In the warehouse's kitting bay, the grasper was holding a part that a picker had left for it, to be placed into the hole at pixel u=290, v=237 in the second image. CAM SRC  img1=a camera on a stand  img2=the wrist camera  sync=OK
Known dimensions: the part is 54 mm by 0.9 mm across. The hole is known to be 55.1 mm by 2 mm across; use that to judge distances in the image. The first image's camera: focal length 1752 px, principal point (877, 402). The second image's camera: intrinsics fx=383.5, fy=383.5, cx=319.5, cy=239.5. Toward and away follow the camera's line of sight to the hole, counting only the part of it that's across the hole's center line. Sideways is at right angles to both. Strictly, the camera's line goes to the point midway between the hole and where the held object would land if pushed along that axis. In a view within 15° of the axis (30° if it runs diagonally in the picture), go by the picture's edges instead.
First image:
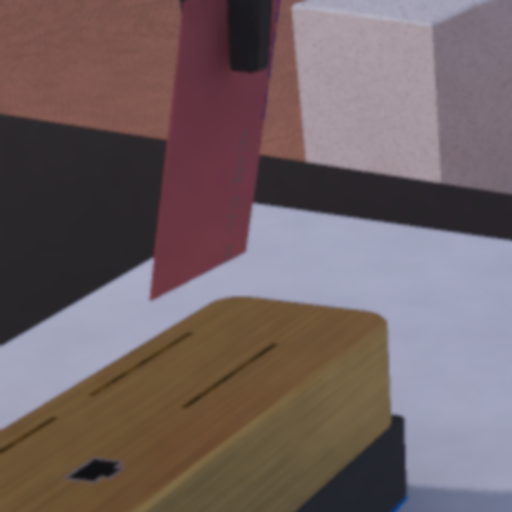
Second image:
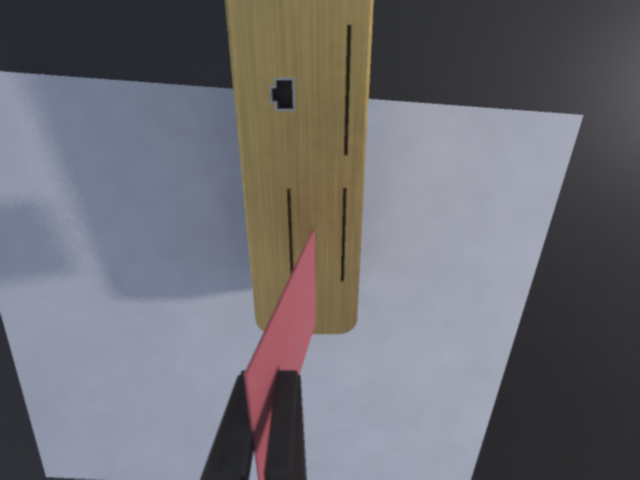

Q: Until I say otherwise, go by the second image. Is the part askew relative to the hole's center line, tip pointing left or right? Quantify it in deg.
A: 11° right
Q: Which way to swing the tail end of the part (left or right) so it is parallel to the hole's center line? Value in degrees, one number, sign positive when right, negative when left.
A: 11
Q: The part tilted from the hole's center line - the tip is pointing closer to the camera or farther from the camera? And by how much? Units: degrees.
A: 3° closer
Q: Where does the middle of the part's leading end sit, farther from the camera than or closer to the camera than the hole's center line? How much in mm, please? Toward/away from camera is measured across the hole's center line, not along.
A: 8 mm farther
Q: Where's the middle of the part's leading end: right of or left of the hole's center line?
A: Right
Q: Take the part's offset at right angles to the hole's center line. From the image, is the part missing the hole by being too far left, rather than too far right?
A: No
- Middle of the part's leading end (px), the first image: (199, 275)
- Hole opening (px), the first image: (232, 374)
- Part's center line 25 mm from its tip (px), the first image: (209, 196)
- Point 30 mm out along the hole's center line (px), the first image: (224, 277)
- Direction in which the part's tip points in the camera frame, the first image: [-0.26, 0.90, 0.36]
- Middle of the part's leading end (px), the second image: (314, 278)
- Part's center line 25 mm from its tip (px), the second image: (302, 310)
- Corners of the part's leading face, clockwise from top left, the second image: (312, 230), (314, 230), (315, 320), (313, 320)
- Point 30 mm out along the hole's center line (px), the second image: (286, 266)
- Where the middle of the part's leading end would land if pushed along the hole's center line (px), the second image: (315, 252)
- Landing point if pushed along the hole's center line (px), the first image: (206, 358)
